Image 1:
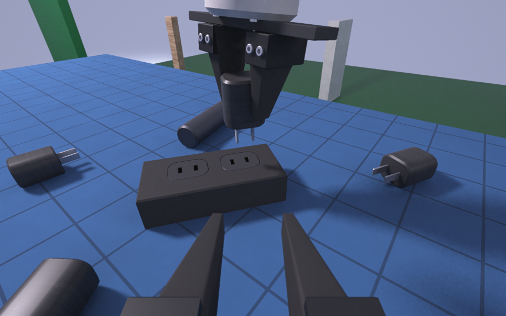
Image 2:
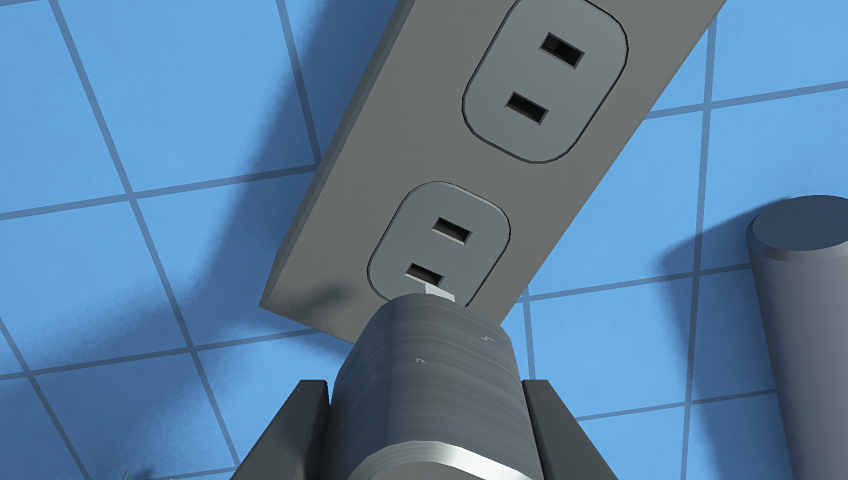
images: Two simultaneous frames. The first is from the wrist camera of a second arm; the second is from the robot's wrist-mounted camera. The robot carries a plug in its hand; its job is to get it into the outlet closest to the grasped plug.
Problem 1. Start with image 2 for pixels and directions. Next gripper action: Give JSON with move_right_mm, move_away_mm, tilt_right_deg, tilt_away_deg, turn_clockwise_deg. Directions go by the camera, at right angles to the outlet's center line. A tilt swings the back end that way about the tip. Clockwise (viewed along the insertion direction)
{"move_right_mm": 4.7, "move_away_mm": -2.2, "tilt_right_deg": 2, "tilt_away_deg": 1, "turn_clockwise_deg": -1}
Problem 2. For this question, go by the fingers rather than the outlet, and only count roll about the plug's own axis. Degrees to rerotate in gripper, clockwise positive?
-29°
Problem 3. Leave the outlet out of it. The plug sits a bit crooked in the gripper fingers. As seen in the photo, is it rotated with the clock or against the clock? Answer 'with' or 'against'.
with
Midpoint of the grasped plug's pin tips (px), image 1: (244, 140)
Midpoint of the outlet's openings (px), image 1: (239, 160)
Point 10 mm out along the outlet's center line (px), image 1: (239, 150)
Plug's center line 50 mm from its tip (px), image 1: (242, 78)
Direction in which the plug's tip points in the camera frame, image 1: [0.01, 0.82, 0.57]
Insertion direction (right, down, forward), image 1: [0.02, 0.84, 0.54]
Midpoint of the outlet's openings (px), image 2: (438, 253)
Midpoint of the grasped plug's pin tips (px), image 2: (421, 315)
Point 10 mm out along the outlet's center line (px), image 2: (441, 276)
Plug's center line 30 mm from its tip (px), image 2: (423, 423)
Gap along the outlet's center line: 20 mm
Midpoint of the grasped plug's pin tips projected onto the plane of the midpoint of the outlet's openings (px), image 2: (418, 264)
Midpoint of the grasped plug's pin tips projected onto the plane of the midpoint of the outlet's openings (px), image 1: (245, 161)
